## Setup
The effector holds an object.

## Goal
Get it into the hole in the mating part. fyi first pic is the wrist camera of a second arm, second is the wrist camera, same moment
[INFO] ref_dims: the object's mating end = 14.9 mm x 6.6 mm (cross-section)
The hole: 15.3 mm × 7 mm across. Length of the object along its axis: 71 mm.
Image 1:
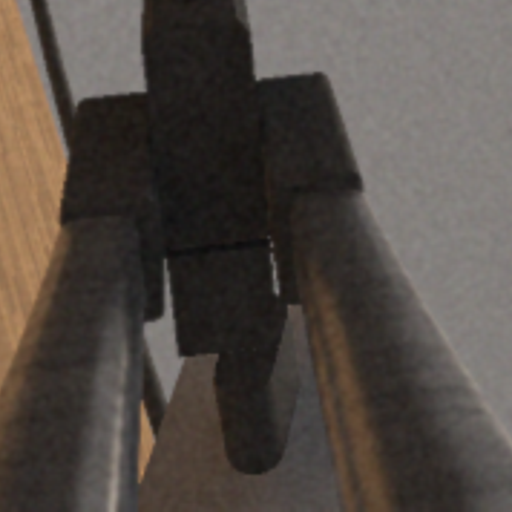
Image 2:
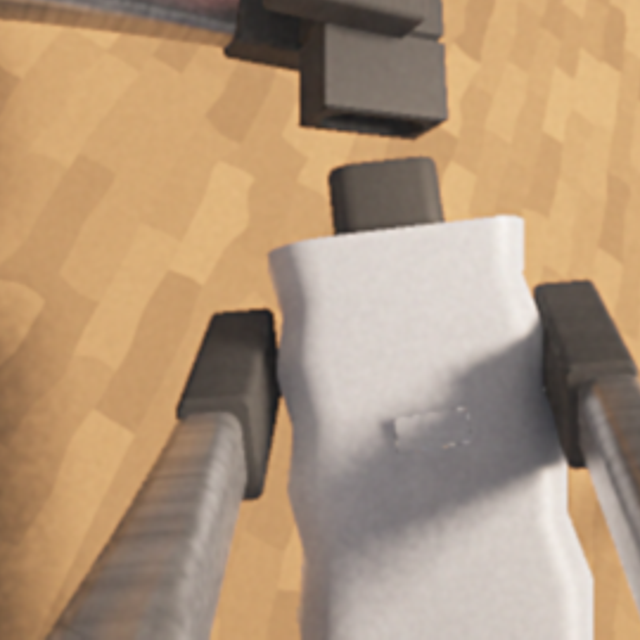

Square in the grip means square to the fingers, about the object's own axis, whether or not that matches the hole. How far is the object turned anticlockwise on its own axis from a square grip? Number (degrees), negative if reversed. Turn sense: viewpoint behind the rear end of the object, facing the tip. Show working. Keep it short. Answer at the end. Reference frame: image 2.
Across its tip, its midline runs from [329, 171] to [431, 160]
Square in the fingers, that would run from [329, 173] to [432, 158]
So it's rolled about 9° clockwise
Final answer: -9
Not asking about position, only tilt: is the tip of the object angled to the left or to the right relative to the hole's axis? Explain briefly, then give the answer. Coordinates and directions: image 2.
Tip at [381, 166]
50 mm back along its center line: [439, 590]
If it were straight, that would be at [391, 595]
The difference has a component of 48.0 px to the right
At about 8.81 px/mm, that's 48.0 / 8.81 = 5.4 mm
Its rear end leans asin(5.4 / 50) = 6° that way, so its tip points to the left
Final answer: left
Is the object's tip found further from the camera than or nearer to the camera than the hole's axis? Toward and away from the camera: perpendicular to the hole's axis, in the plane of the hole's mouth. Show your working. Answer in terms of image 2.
Image 2: tip at [381, 166], hole at [373, 125]
Image 1: tip at [252, 340], hole at [224, 291]
Let g be the gap along the axis, d the offset away from image 2's camera, and s the offset to the right in image 2
s ≈ 0.9 mm
In image 2 it looks 5.5 mm out along the axis: 0.95 g + 0.3 d = 5.5
In image 1 it looks 2.5 mm across the axis (right is positive): -0.9 d + 0.44 s = 2.5
Solving: g = 6.5 mm, d = -2.3 mm
Final answer: nearer
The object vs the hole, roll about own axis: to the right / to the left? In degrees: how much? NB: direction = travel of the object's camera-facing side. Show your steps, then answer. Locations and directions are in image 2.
Across its tip, its midline runs from [329, 171] to [431, 160]
Matched to the hole, that would run from [333, 166] to [426, 165]
So it's rolled about 19° to the left
Final answer: 19° left
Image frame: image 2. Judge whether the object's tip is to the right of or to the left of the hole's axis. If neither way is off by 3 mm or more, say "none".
none
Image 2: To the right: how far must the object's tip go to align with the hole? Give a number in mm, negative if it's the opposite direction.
-0.9
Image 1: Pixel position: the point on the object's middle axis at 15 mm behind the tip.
[268, 440]
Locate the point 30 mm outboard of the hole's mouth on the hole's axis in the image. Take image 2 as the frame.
[378, 351]
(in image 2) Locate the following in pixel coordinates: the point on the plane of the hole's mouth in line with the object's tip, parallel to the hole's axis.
[380, 119]
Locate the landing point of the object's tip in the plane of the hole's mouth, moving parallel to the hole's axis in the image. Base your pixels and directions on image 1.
[247, 289]
